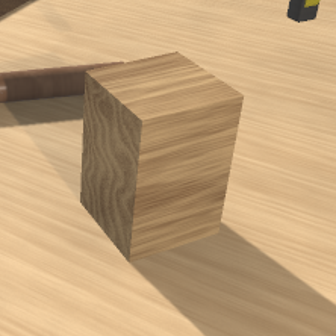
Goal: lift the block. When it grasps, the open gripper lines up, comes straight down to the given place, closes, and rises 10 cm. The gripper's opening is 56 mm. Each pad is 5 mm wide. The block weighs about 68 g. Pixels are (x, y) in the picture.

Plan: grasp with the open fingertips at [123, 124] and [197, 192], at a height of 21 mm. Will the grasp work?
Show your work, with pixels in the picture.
Way in: a finger hits the block at [220, 95].
Answer: No
